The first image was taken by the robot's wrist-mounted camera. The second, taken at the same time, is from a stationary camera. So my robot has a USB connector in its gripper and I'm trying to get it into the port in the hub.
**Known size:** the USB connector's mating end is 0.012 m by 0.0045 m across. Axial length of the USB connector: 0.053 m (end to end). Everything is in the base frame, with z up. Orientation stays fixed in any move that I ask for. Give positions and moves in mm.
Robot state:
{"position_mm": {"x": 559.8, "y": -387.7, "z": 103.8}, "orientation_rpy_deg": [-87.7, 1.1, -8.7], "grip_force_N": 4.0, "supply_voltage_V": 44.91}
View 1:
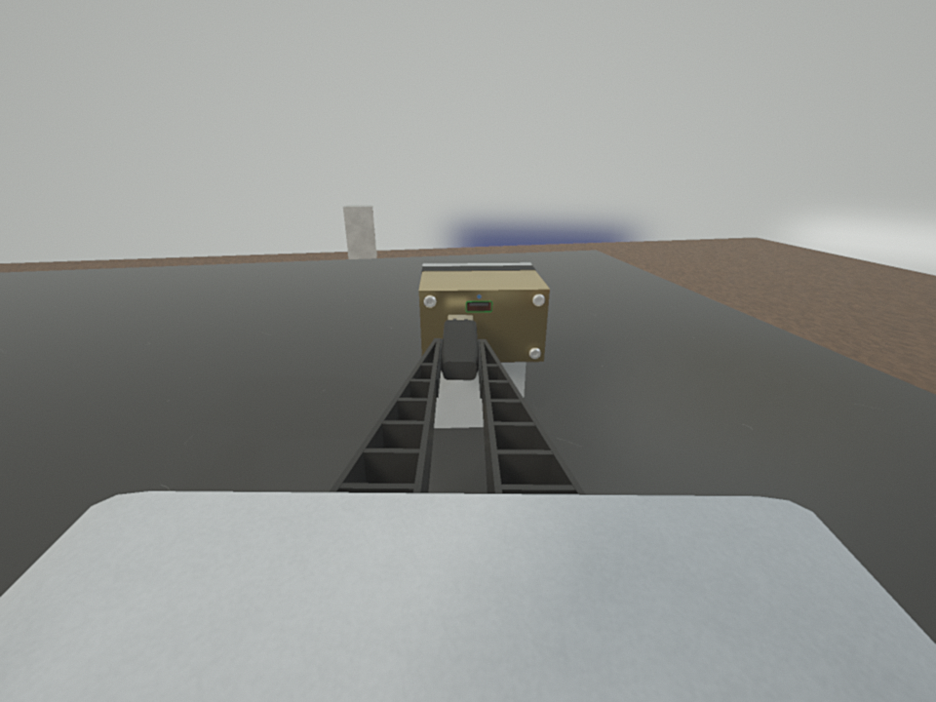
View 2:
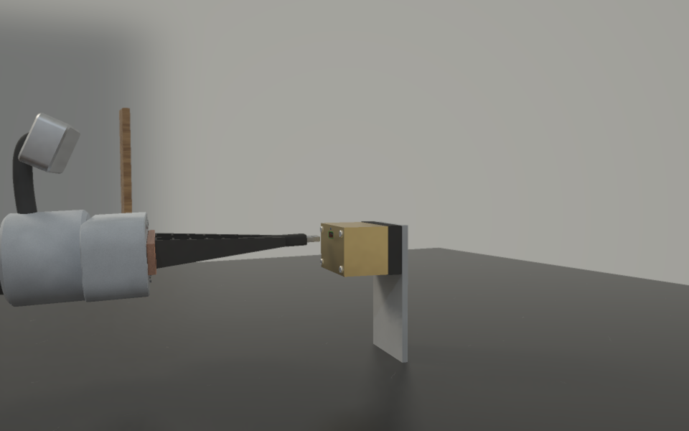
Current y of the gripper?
-387.7

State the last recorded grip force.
4.0 N
